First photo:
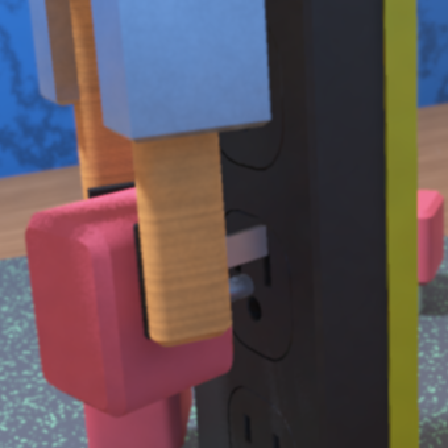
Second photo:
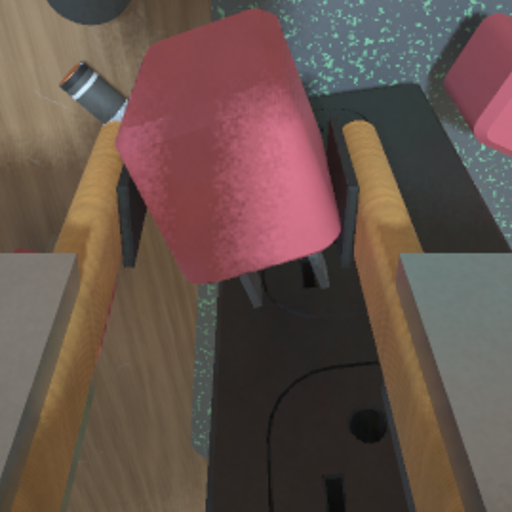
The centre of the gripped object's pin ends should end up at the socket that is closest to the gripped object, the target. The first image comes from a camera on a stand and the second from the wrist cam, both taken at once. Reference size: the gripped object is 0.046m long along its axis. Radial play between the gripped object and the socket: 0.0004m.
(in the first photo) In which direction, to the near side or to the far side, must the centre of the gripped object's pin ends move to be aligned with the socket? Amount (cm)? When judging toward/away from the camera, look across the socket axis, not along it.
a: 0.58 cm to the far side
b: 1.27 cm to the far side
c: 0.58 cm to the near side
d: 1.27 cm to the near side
b
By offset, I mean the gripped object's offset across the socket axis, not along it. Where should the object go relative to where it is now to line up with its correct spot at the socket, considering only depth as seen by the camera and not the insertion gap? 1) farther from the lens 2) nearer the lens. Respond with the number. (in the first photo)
1
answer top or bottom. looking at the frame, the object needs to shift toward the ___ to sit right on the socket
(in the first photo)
bottom
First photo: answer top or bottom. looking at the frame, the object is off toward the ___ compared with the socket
top
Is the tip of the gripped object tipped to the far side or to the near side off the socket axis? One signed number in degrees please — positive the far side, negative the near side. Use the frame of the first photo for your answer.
10
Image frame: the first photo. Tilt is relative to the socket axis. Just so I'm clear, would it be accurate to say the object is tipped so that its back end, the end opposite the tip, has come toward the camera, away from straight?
Yes
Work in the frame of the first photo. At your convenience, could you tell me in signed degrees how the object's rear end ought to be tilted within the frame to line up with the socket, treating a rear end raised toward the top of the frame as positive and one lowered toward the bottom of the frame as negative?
+4°
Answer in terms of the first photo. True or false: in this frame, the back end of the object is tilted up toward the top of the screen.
False
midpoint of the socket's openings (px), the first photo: (252, 285)
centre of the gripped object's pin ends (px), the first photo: (245, 257)
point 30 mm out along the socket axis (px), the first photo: (134, 315)
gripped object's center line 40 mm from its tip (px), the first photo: (90, 308)
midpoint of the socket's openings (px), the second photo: (336, 252)
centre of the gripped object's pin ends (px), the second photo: (288, 266)
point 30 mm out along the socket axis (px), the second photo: (320, 128)
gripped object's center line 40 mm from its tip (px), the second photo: (212, 90)
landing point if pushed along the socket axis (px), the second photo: (293, 294)
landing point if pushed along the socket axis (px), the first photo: (274, 251)
